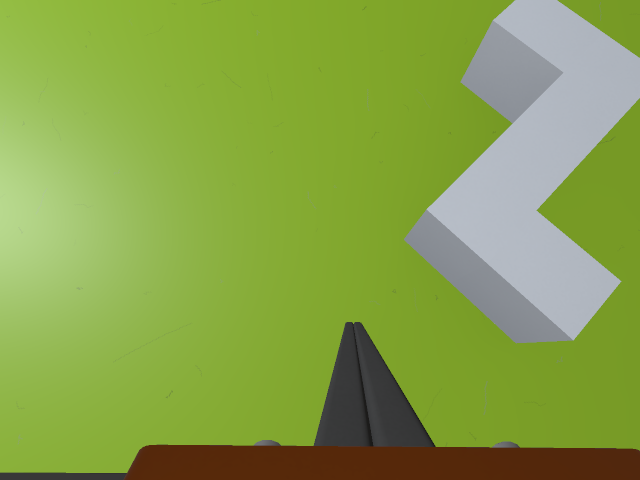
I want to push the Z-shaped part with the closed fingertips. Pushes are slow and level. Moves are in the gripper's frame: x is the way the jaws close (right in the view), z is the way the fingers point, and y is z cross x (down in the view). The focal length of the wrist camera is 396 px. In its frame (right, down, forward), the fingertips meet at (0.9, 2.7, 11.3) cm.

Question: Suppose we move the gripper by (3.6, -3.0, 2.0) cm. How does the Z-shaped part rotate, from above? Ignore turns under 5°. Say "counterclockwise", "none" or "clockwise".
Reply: none
